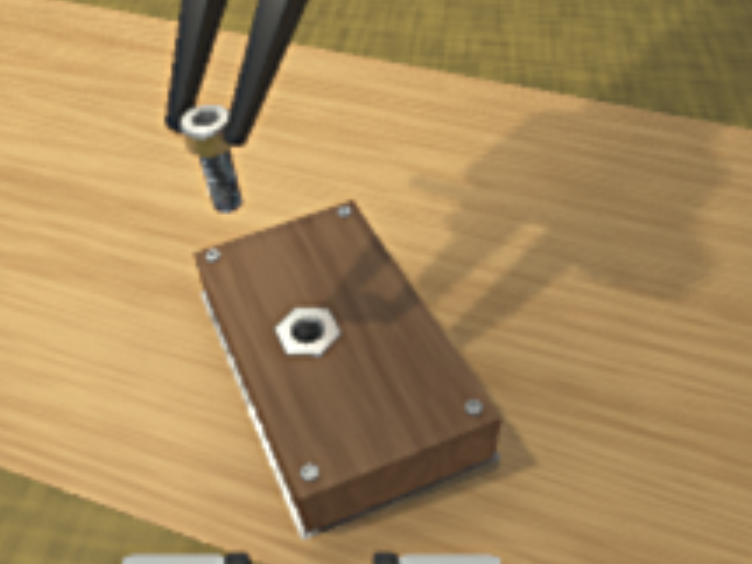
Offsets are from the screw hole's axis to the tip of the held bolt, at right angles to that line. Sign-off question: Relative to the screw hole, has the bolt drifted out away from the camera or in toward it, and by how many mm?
Out away from the camera, 8.0 mm
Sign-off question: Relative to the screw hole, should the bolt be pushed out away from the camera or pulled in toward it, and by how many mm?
In toward the camera, 8.0 mm
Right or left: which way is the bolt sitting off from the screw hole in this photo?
left
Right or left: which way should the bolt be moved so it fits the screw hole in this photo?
right
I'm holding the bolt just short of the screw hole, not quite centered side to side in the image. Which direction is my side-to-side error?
Leftward.
